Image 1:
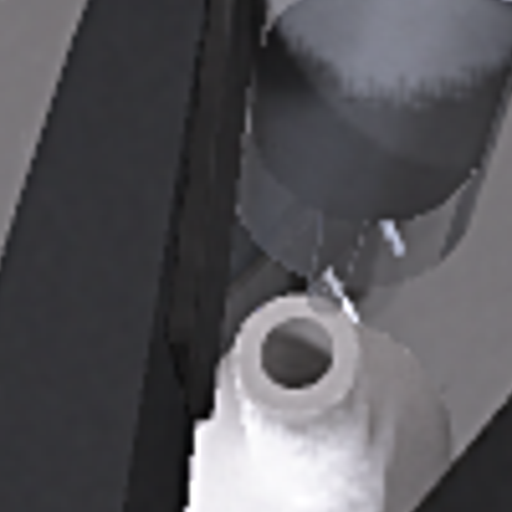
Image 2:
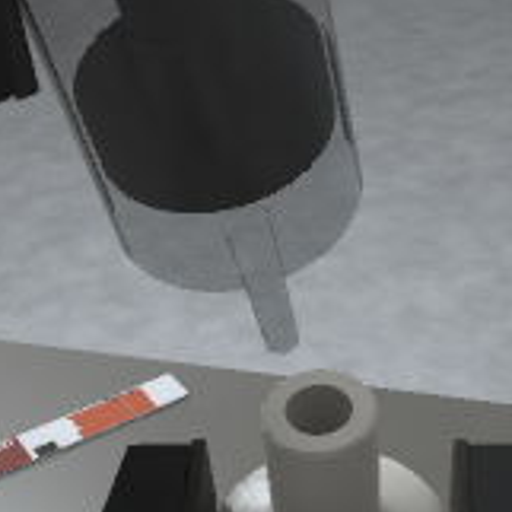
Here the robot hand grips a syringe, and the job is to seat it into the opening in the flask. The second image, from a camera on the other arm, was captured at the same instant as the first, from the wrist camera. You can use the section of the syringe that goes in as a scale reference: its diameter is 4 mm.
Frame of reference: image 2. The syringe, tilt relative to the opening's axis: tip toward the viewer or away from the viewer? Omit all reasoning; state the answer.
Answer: Away
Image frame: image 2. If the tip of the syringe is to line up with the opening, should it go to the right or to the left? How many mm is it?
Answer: Right, 3 mm
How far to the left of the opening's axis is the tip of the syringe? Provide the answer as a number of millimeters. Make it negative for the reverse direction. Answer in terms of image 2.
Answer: 3
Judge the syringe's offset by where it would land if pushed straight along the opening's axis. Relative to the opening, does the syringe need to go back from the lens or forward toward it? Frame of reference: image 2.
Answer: Back from the lens, 1 mm.
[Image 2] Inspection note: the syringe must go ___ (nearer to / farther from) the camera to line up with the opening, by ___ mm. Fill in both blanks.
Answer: Farther from, 1 mm
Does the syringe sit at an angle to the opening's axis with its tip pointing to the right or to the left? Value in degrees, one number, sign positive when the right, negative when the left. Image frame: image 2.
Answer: 7
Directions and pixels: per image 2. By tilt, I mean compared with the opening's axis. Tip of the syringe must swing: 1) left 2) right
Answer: 1
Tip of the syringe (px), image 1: [324, 299]
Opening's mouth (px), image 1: [297, 352]
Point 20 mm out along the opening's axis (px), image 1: [282, 250]
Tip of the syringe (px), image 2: [282, 340]
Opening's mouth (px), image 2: [318, 409]
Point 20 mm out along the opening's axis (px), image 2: [307, 261]
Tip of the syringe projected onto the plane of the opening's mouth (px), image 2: [291, 422]
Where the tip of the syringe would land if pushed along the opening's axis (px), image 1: [331, 356]
